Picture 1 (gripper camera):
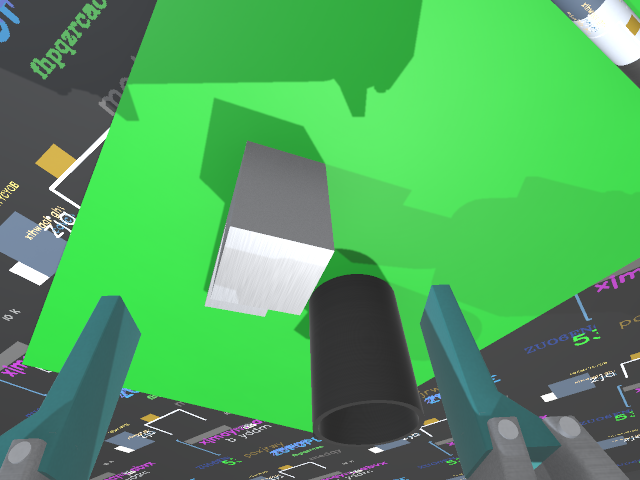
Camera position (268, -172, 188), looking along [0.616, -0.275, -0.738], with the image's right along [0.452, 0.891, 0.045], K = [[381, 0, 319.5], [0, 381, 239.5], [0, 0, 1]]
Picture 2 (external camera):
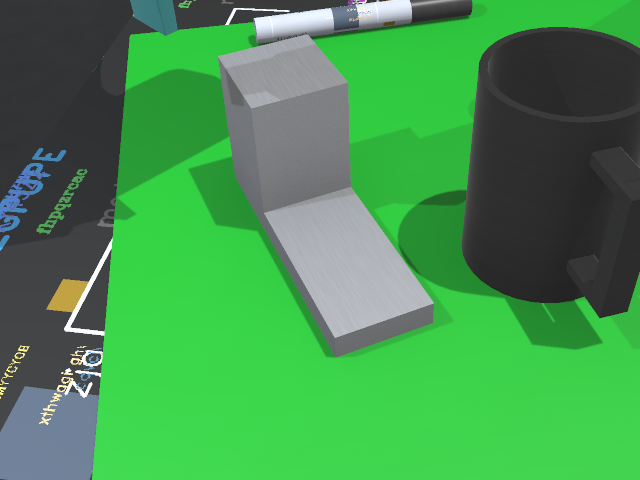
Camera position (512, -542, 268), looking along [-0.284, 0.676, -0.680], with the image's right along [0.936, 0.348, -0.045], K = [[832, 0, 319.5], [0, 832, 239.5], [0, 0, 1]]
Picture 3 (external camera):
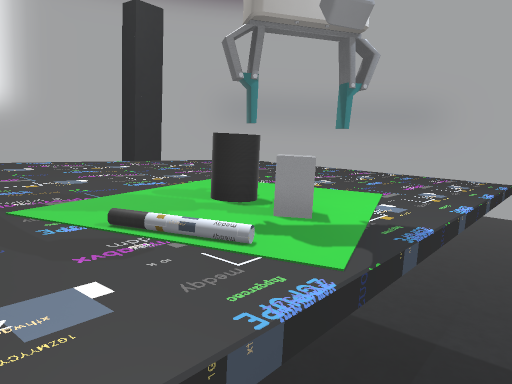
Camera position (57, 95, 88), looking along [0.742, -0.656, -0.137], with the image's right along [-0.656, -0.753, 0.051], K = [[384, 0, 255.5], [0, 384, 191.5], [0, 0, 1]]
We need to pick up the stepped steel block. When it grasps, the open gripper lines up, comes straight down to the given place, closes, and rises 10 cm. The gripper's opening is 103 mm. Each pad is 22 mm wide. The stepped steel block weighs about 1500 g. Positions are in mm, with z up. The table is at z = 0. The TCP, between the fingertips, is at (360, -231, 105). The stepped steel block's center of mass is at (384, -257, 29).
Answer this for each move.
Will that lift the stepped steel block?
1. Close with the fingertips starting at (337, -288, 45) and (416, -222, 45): Yes.
